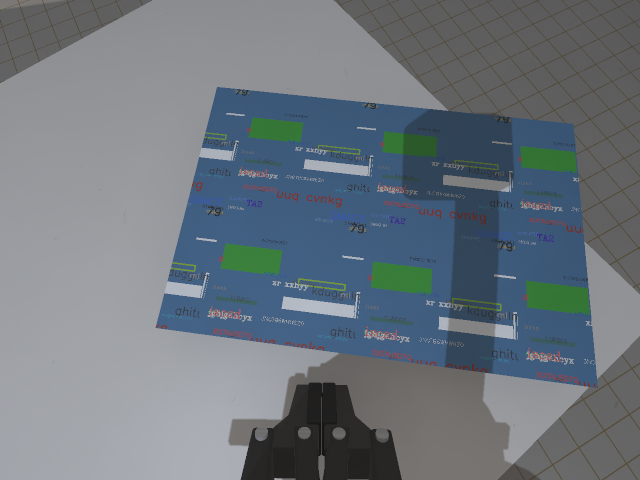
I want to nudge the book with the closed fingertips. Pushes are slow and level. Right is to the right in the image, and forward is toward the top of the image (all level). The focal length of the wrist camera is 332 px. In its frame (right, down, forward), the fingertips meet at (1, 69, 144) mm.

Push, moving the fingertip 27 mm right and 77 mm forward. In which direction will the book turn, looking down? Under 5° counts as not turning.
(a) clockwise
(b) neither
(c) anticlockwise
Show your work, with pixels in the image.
The push goes from (321, 398) to (376, 229).
In the image, it goes mostly up.
The center of mass is at (378, 224).
The push's line passes through the center of mass.
Pushing up, through the center of mass, slides it with almost no turn.
Answer: b

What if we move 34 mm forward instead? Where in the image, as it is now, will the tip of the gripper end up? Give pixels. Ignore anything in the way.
(321, 318)

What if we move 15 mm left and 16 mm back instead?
(285, 438)

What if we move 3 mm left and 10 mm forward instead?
(314, 374)
